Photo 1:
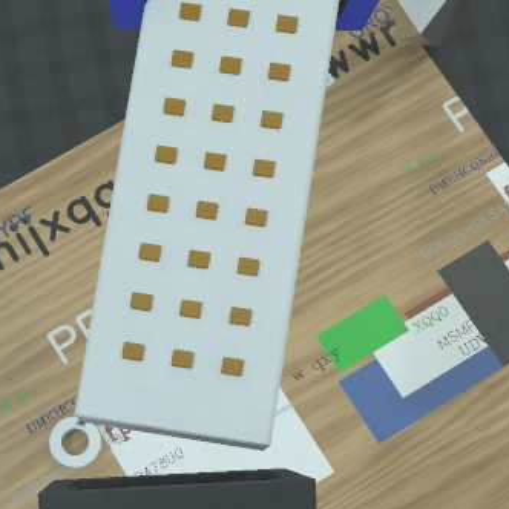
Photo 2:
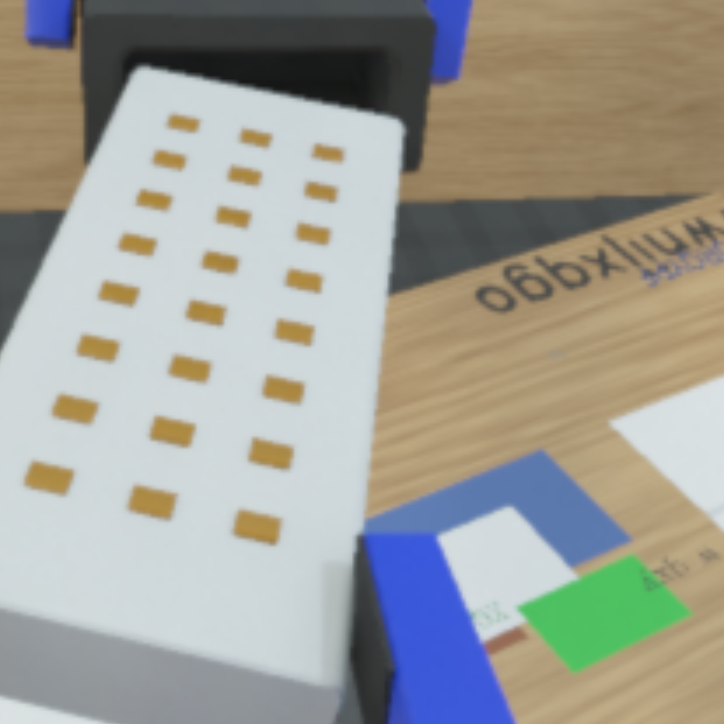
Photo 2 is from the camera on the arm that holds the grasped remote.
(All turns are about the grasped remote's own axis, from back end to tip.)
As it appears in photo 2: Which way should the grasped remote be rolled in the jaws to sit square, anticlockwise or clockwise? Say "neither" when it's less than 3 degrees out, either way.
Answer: anticlockwise

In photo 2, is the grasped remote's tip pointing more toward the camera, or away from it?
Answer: away

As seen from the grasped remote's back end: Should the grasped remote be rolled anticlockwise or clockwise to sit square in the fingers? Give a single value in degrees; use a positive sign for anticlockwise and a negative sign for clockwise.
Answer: 6.6
